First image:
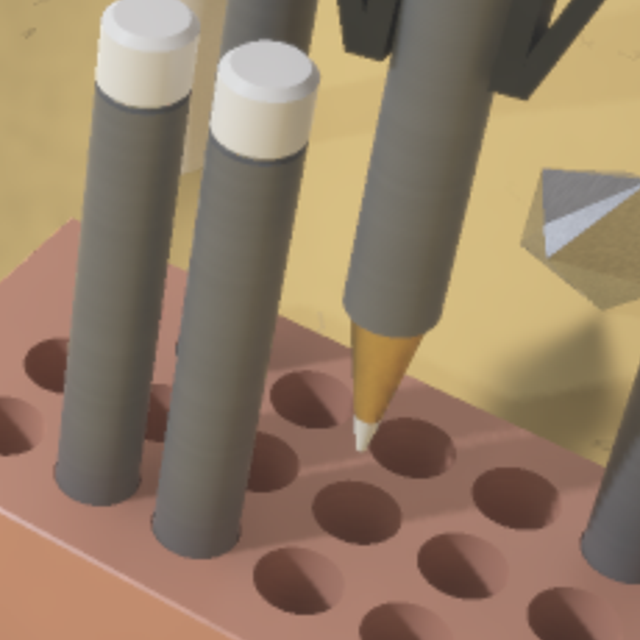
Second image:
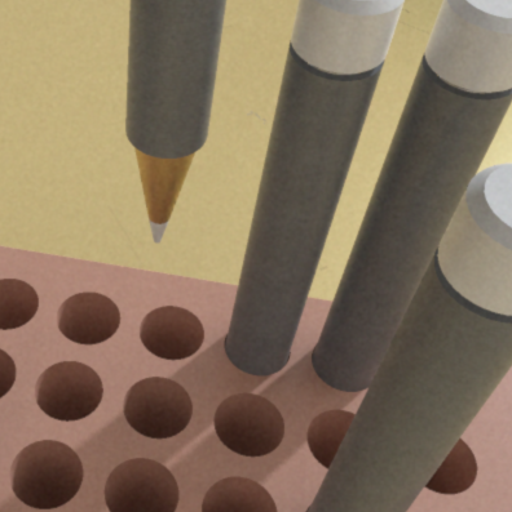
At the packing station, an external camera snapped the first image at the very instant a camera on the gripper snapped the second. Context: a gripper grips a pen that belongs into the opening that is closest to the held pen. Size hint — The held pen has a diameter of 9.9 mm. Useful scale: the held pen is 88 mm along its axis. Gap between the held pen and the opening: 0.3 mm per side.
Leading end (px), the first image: (361, 448)
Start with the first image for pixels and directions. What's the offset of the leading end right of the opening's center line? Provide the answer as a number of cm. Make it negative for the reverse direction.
0.35
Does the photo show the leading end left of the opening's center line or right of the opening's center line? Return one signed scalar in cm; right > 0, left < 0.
0.35
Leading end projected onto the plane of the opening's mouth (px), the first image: (329, 590)
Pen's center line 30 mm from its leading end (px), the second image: (172, 67)
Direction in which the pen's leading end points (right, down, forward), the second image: [-0.01, 0.65, 0.76]
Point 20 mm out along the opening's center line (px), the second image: (181, 253)
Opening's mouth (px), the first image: (298, 580)
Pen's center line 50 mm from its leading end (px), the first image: (443, 69)
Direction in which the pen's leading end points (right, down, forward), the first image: [0.02, 0.73, 0.69]
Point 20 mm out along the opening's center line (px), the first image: (324, 457)
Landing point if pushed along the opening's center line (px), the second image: (149, 332)
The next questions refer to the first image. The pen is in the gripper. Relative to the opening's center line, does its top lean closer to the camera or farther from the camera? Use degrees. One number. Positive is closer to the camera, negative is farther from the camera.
0
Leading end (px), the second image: (157, 240)
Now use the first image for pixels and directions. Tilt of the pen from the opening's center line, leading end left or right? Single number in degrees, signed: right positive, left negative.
0
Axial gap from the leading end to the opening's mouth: 2.30 cm
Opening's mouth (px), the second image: (171, 332)
